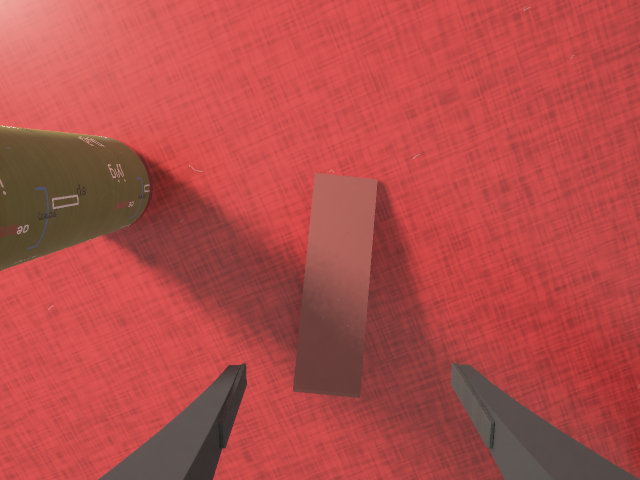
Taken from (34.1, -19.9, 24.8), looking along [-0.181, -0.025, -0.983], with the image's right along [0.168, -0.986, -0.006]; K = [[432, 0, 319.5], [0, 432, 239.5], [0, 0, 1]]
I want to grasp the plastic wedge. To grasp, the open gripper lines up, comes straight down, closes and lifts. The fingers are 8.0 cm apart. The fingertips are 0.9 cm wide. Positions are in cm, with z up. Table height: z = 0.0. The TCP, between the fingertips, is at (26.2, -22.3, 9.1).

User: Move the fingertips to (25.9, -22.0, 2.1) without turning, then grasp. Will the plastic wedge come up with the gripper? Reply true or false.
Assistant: true

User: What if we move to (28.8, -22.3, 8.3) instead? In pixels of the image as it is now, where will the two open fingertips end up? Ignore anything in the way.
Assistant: (259, 303) and (460, 303)

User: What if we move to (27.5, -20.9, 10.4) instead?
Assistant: (206, 351) and (432, 351)
